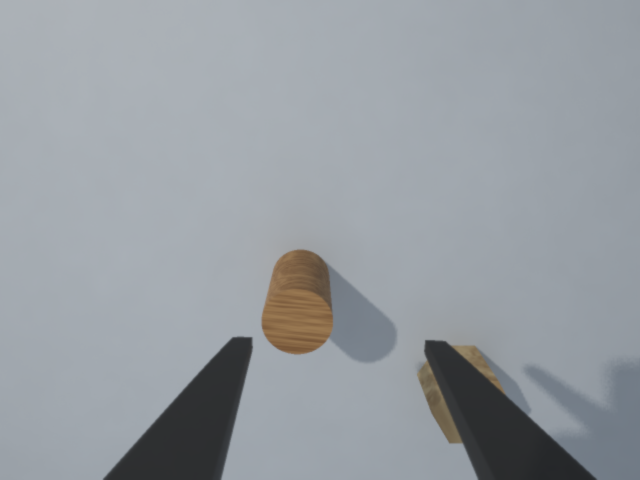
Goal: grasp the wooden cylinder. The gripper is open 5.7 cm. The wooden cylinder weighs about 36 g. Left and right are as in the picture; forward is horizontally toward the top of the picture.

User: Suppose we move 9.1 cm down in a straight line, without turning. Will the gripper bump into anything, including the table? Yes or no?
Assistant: No
